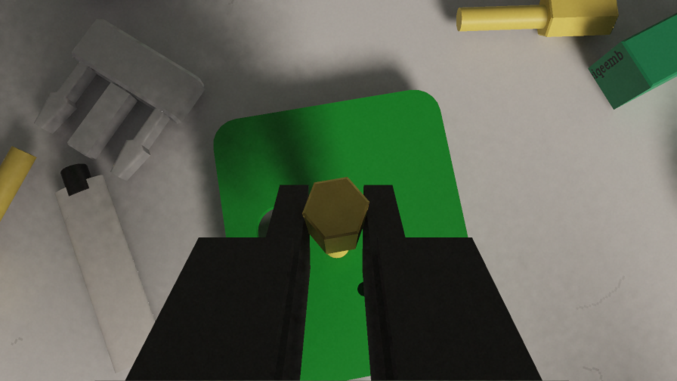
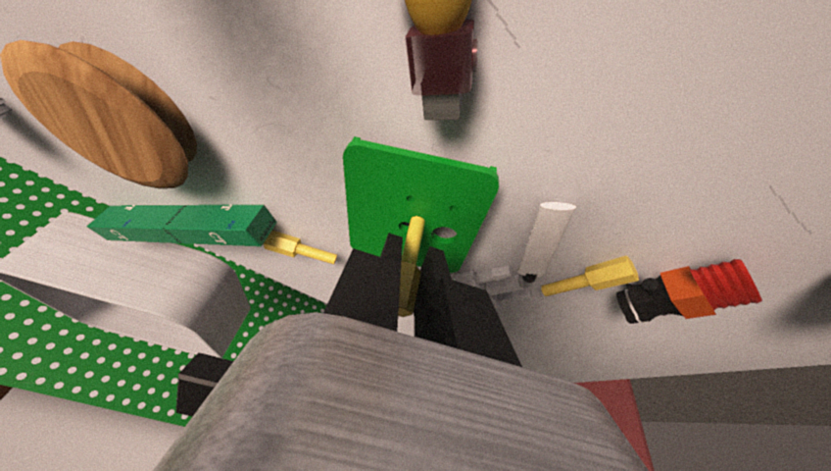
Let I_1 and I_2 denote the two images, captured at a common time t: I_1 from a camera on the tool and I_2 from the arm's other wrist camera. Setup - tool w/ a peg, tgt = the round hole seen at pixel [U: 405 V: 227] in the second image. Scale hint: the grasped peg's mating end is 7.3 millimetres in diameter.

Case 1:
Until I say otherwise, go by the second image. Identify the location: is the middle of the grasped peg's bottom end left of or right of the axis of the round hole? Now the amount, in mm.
right, 5.3 mm
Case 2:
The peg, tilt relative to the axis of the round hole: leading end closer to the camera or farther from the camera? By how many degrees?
closer, 6°
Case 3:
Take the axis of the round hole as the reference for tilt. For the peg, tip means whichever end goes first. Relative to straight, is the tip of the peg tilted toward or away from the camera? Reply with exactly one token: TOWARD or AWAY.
TOWARD
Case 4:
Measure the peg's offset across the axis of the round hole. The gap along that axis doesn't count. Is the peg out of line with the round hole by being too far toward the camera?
Yes
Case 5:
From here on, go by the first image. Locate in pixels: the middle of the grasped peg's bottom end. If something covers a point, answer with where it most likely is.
(336, 245)
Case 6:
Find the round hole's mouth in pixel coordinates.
(351, 216)
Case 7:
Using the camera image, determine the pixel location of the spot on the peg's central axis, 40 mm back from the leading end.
(336, 215)
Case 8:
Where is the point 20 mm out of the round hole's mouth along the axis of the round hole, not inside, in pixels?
(354, 208)
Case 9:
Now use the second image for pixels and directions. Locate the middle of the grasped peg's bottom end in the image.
(417, 221)
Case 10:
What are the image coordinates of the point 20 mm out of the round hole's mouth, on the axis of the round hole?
(397, 257)
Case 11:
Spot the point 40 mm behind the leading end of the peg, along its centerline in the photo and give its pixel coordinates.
(401, 293)
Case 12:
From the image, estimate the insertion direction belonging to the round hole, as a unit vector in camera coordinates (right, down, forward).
[0.19, -0.77, 0.61]
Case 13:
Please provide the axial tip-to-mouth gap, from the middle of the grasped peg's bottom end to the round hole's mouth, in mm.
0.5 mm
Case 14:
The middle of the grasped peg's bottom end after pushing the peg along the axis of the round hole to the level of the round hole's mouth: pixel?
(418, 220)
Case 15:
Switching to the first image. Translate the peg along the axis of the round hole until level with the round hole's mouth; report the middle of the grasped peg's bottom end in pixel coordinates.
(336, 245)
